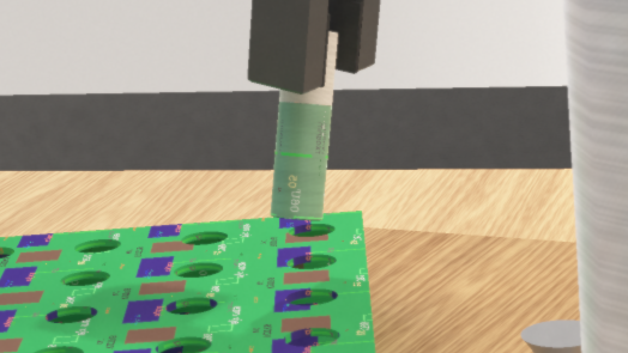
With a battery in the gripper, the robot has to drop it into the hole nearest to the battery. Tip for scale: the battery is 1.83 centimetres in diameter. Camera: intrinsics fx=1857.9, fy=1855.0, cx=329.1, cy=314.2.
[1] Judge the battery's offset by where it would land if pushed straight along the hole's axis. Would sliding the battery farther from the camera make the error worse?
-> No
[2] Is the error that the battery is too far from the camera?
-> No
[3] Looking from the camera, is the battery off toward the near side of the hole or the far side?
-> Near side
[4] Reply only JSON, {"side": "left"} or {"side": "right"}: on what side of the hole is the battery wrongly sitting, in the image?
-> {"side": "left"}
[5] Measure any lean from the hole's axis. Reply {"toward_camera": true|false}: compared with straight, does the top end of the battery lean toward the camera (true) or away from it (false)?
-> {"toward_camera": false}
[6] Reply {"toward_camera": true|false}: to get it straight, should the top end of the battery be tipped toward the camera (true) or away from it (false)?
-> {"toward_camera": true}
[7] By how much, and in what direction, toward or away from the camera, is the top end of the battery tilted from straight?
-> 13° away from the camera
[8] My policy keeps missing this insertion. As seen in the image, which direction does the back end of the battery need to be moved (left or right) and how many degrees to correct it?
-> Left, 9 degrees
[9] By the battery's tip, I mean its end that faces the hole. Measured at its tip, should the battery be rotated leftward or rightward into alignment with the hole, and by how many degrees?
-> Rightward, 9°
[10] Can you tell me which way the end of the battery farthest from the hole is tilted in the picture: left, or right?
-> Right
